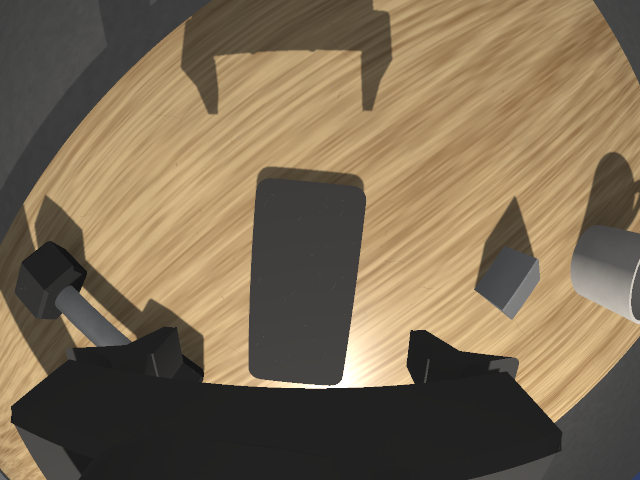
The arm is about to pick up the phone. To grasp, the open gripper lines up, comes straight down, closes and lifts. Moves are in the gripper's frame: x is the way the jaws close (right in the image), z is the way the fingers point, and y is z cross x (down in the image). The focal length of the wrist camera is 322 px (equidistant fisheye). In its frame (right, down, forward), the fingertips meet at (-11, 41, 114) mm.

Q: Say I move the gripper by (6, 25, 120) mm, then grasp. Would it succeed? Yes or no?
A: No
